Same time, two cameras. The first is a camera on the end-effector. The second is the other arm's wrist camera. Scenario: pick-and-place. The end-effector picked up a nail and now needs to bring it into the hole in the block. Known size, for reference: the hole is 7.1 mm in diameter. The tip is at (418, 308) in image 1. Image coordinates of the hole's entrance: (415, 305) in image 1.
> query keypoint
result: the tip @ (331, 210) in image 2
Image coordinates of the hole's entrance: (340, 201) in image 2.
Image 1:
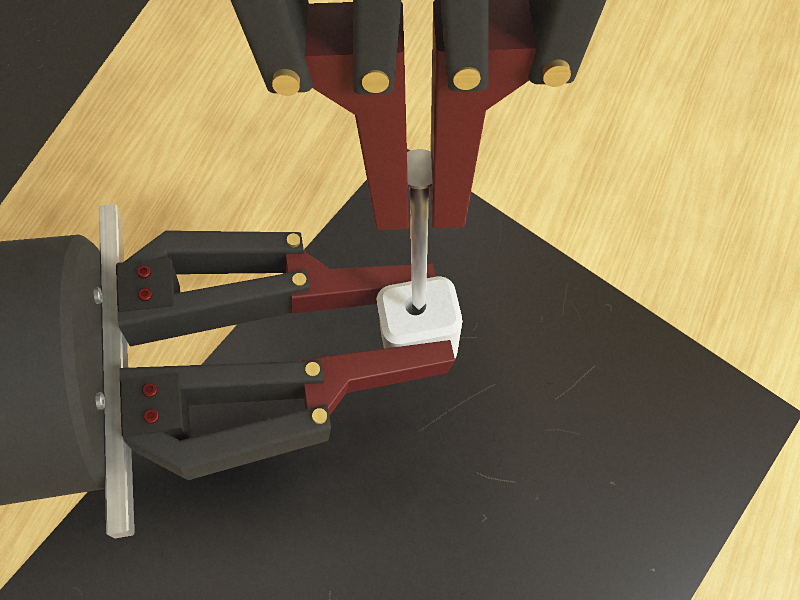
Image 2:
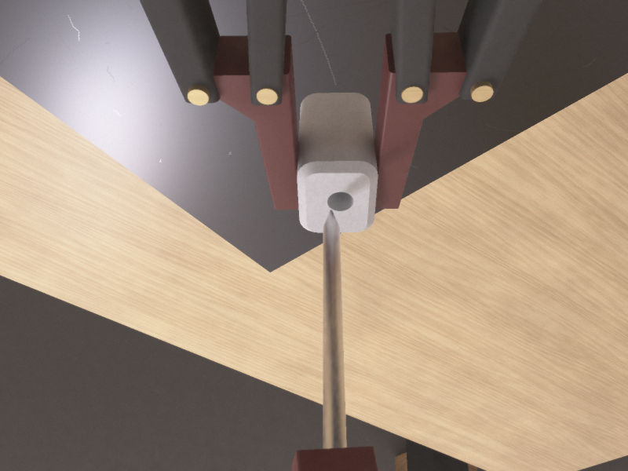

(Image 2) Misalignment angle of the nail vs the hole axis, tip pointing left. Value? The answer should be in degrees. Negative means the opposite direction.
0
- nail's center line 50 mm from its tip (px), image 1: (419, 234)
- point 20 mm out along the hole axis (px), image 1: (415, 279)
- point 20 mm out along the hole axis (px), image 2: (342, 258)
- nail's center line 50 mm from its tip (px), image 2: (333, 381)
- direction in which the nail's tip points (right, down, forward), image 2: [0.01, -0.73, 0.68]
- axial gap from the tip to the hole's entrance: 2.8 mm
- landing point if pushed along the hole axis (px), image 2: (330, 203)
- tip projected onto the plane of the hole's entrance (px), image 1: (418, 312)
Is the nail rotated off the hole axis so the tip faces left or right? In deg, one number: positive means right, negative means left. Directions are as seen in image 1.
0
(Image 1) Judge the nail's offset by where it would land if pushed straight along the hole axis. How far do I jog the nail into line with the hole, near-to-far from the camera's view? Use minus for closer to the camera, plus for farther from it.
+2.4 mm
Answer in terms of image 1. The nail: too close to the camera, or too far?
Too close
